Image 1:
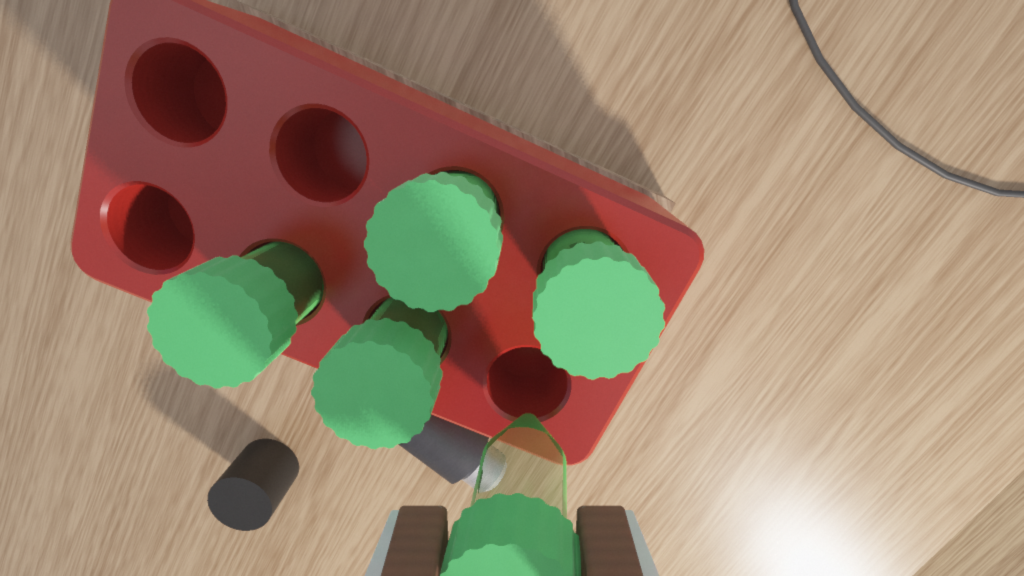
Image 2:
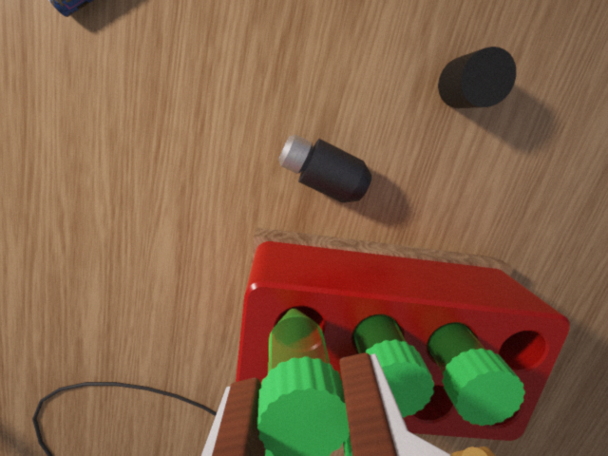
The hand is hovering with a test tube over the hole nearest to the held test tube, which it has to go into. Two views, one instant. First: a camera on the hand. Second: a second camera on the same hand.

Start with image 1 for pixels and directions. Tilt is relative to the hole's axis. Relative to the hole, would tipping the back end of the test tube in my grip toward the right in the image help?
Yes

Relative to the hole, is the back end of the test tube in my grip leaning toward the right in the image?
No

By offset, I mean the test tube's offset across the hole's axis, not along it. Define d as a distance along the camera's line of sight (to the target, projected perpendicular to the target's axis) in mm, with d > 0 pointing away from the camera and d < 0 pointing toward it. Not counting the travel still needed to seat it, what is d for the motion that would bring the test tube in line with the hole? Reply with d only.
-9

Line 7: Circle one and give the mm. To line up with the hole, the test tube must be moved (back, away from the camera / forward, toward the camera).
Forward, toward the camera, 9 mm
